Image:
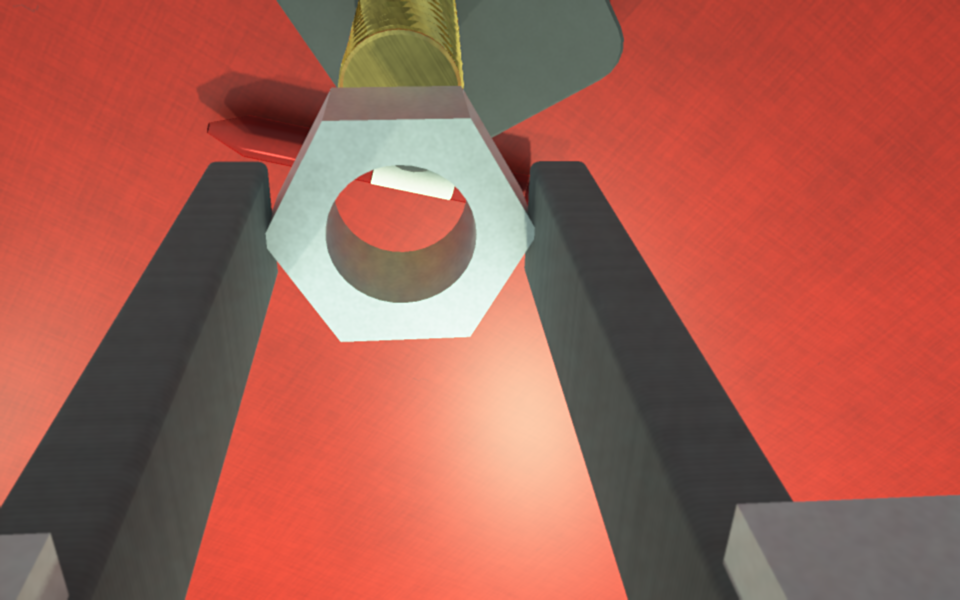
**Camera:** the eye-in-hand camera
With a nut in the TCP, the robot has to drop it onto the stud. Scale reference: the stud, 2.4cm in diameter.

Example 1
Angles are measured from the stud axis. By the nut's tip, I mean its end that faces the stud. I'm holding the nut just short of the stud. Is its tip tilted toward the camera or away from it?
Away from the camera.
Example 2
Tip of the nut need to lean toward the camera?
Yes
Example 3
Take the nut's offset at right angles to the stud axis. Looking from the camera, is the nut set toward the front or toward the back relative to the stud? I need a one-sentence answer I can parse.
It is set toward the back.
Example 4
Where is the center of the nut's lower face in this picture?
[400, 191]
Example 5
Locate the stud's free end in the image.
[400, 92]
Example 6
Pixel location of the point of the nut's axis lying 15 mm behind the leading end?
[401, 223]
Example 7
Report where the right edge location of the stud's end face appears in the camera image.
[458, 97]
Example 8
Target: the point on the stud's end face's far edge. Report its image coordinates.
[397, 144]
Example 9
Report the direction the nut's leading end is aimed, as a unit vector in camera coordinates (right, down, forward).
[-0.09, -0.48, 0.87]
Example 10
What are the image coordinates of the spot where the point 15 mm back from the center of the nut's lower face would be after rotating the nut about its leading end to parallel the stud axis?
[398, 234]
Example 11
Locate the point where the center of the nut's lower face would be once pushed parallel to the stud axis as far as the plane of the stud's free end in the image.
[403, 155]
